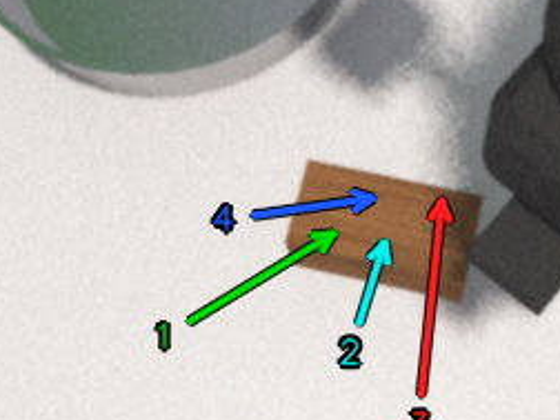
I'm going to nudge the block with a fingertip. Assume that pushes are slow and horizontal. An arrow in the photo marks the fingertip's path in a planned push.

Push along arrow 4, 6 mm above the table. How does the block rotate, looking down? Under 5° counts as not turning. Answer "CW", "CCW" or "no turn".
CW

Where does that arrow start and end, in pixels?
From (254, 215) to (372, 198)
